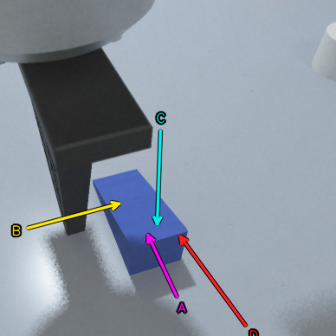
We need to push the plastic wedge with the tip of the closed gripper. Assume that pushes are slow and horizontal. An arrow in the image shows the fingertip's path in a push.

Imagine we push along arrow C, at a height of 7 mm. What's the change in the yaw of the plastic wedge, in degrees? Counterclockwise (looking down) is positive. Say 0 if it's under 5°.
0
